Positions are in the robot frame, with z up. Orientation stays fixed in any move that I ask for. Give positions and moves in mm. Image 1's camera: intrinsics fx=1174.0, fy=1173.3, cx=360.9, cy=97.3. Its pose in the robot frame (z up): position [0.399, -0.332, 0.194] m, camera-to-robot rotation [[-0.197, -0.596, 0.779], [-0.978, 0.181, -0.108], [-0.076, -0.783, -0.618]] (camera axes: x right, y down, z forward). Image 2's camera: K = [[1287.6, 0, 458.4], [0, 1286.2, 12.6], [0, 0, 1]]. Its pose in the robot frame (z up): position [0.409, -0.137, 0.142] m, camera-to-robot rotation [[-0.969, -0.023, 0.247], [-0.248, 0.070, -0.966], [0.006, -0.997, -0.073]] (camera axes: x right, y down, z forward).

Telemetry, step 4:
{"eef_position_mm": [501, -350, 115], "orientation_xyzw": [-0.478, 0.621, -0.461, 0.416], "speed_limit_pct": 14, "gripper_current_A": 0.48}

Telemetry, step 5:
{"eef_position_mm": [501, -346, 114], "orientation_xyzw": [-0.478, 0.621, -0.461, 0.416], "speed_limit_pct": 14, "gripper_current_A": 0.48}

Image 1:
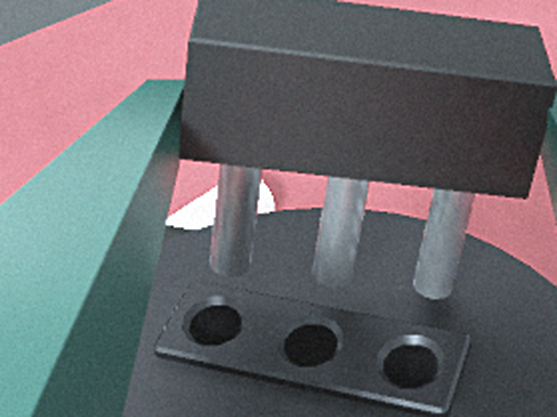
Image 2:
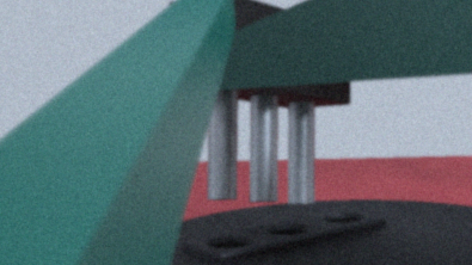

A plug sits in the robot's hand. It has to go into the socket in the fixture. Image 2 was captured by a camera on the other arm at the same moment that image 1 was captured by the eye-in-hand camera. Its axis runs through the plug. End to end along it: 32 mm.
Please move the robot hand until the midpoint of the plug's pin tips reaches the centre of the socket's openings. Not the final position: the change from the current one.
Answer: [-6, 4, -3]
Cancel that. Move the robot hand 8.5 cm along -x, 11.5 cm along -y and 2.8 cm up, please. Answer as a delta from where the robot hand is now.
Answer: [-85, -115, 28]
